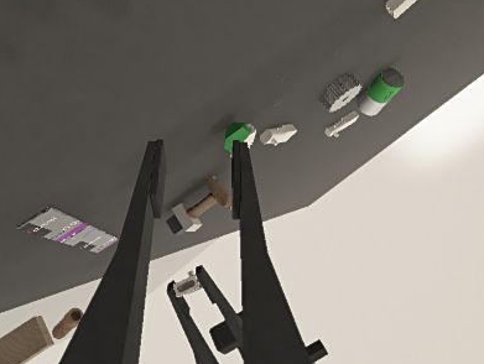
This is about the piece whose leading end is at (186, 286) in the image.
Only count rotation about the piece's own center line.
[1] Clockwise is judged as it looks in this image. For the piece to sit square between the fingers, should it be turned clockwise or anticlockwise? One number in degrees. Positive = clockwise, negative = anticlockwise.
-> -5
